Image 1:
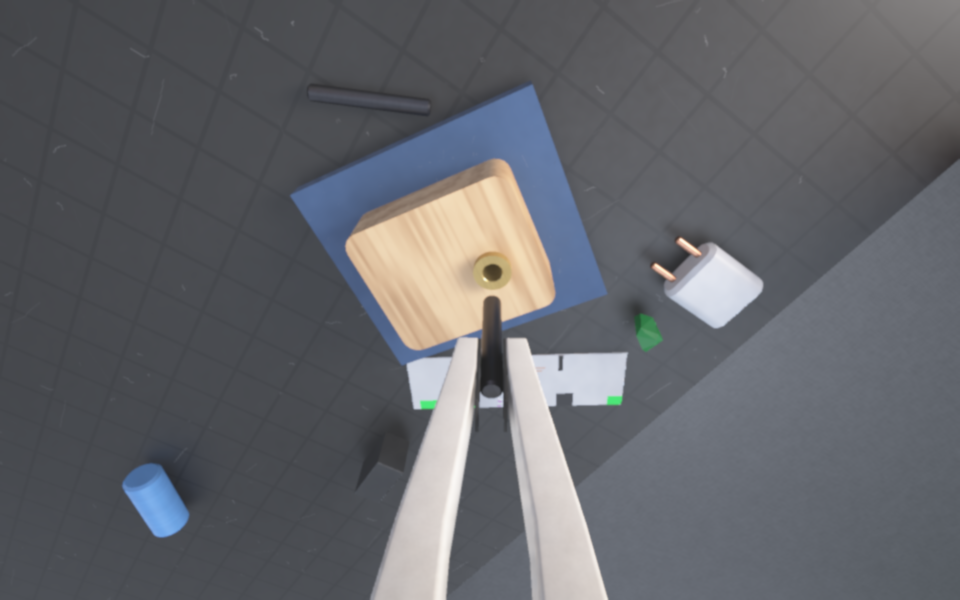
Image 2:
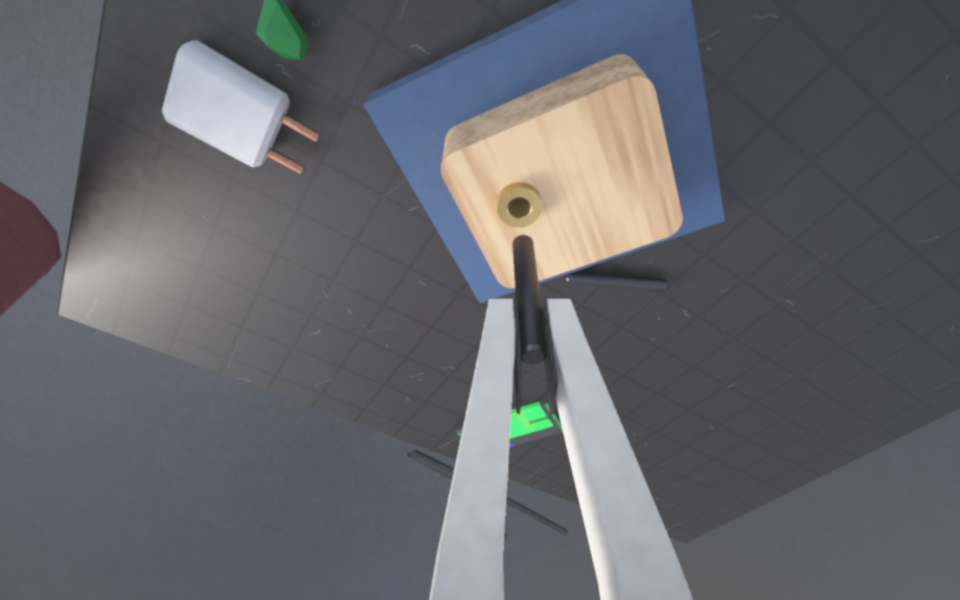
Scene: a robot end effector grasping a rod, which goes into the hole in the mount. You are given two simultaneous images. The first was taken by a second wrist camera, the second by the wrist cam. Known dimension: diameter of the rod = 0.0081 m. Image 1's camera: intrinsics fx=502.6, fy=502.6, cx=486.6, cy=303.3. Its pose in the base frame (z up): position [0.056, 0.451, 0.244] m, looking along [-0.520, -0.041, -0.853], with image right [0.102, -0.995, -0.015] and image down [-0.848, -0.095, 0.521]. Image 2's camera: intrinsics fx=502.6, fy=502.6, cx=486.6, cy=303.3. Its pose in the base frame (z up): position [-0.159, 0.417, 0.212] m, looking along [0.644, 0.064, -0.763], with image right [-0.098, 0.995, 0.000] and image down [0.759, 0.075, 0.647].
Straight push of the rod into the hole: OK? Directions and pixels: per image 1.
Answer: Yes. It's lined up and straight, so guide it straight in.
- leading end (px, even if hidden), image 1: [492, 302]
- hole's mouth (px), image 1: [492, 273]
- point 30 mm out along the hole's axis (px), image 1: [492, 305]
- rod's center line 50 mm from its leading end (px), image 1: [491, 375]
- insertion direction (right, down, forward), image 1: [0.01, -0.52, 0.85]
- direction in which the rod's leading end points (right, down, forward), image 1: [0.01, -0.52, 0.85]
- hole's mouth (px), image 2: [519, 208]
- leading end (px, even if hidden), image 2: [522, 242]
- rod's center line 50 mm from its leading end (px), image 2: [531, 336]
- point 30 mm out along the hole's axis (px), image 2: [523, 249]
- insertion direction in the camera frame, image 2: [0.00, -0.65, 0.76]
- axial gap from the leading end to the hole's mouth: 26.1 mm
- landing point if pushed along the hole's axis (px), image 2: [519, 207]
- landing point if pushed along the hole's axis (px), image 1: [492, 274]
